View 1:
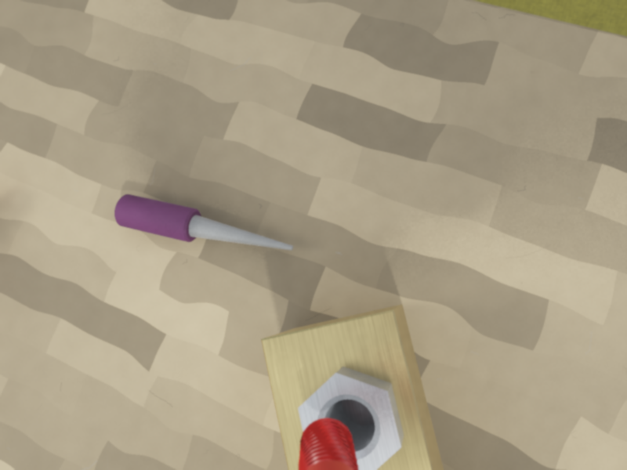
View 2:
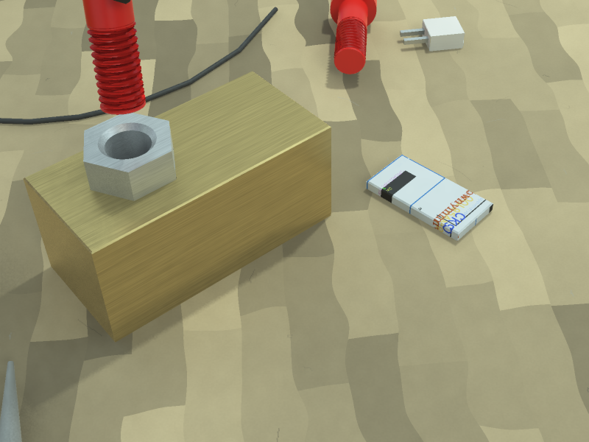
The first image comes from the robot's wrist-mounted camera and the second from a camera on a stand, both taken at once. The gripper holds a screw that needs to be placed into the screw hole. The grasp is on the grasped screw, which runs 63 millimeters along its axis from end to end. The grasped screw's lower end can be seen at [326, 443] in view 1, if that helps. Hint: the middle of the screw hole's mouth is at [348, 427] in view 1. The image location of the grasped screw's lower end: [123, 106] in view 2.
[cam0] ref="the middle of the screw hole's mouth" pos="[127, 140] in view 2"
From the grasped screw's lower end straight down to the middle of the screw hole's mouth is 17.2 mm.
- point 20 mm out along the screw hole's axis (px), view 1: [336, 446]
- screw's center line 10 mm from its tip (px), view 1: [327, 458]
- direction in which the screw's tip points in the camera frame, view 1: [-0.01, 0.00, 1.00]
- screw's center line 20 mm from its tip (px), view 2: [114, 49]
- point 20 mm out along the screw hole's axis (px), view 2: [117, 94]
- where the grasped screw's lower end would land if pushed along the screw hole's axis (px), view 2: [131, 146]
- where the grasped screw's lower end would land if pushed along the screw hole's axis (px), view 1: [337, 427]

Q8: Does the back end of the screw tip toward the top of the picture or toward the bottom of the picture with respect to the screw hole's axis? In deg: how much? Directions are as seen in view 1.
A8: 5.3 degrees down

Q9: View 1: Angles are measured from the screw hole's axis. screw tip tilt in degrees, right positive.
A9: -13.7

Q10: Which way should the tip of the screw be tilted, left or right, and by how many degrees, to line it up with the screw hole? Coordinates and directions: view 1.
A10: Right, 13.7 degrees

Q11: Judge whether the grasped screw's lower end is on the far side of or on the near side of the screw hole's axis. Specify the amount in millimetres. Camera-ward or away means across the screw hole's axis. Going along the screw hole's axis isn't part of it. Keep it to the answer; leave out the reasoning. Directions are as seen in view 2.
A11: 4 mm to the near side
